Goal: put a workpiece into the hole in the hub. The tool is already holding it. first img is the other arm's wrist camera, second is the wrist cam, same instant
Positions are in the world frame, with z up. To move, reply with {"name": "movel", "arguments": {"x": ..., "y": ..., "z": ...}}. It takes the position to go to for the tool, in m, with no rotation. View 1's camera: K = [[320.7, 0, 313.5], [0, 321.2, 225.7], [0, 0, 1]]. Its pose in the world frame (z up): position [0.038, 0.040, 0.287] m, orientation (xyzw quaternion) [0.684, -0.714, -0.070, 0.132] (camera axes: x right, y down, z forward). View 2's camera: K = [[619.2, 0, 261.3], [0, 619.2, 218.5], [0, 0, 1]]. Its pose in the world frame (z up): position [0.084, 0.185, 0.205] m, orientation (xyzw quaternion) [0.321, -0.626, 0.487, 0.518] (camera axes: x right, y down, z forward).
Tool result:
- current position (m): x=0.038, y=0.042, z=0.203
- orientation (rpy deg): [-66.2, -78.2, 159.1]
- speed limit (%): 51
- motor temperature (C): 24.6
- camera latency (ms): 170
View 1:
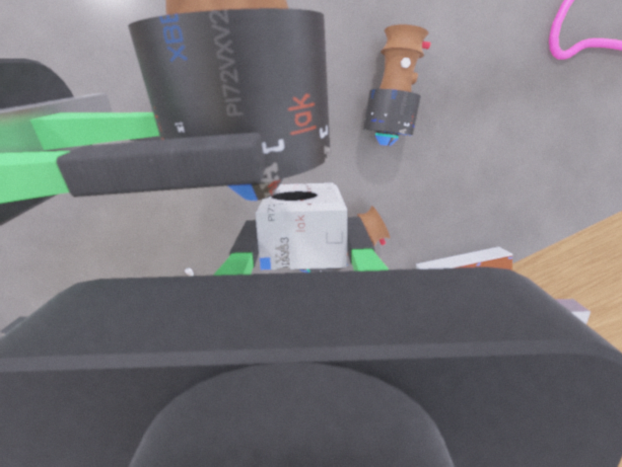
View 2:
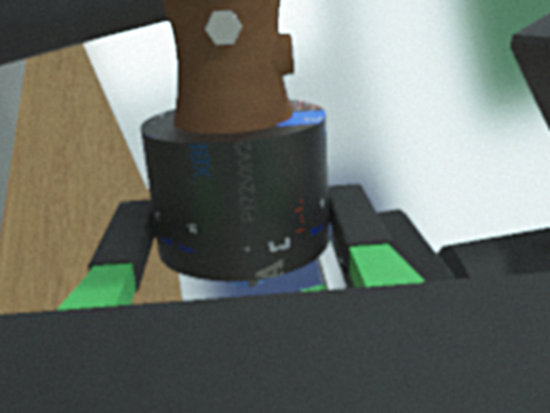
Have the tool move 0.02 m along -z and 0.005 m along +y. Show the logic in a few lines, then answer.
Now at x=0.038, y=0.042, z=0.203
Move by x=0.000, y=0.005, z=-0.020
x: 0.038 + 0.000 = 0.038
y: 0.042 + 0.005 = 0.047
z: 0.203 - 0.020 = 0.183
=> {"name": "movel", "arguments": {"x": 0.038, "y": 0.047, "z": 0.183}}
